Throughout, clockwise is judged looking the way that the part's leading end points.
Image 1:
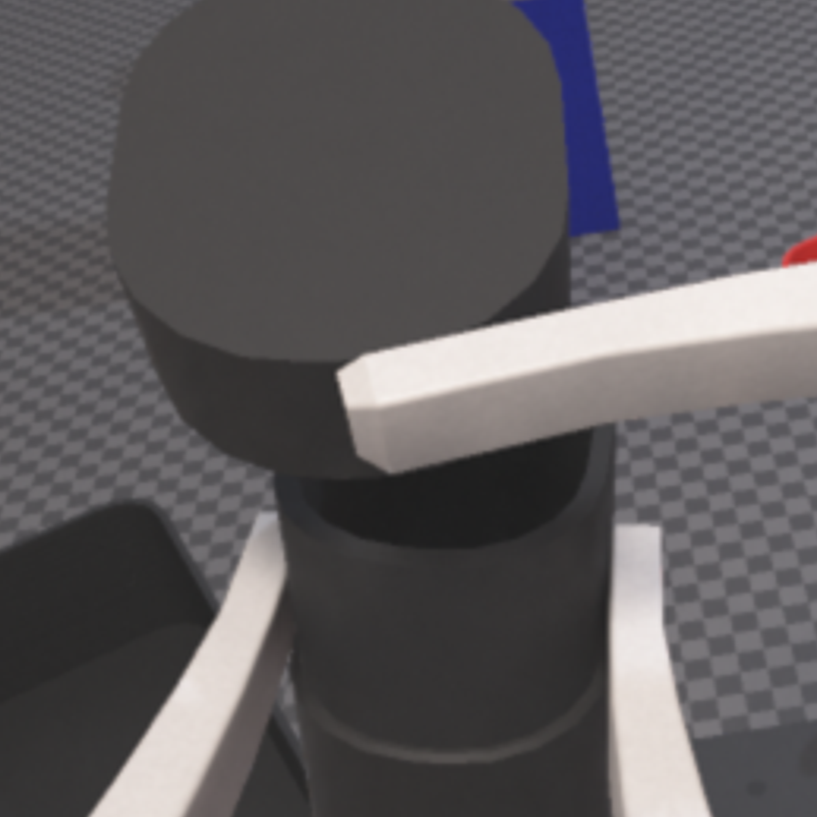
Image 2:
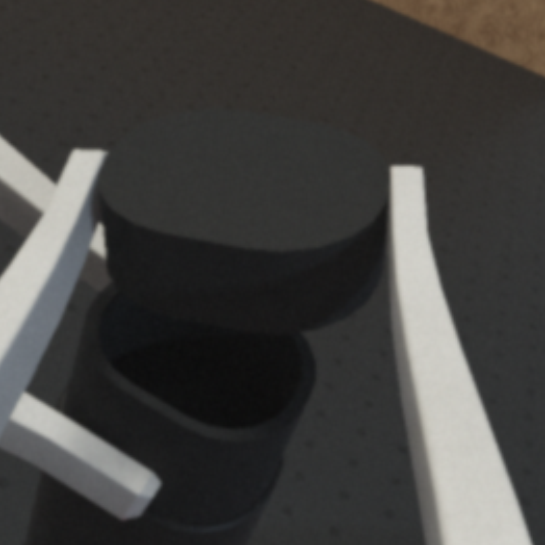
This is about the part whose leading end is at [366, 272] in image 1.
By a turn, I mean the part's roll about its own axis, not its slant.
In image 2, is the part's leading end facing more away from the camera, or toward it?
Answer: away

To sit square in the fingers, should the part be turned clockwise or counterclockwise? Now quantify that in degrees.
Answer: 12.6° counterclockwise
